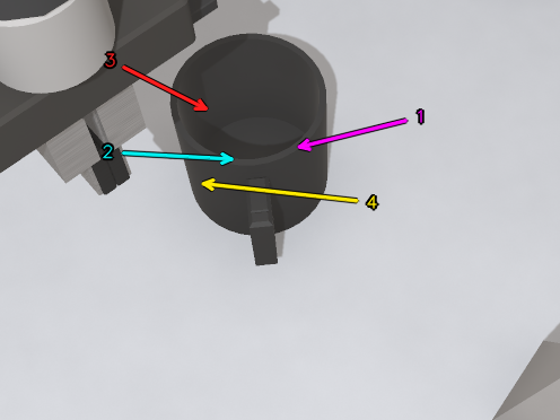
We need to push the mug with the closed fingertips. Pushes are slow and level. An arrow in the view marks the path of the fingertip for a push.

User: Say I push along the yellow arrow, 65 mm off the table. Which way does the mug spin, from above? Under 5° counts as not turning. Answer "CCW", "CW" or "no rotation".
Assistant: CW
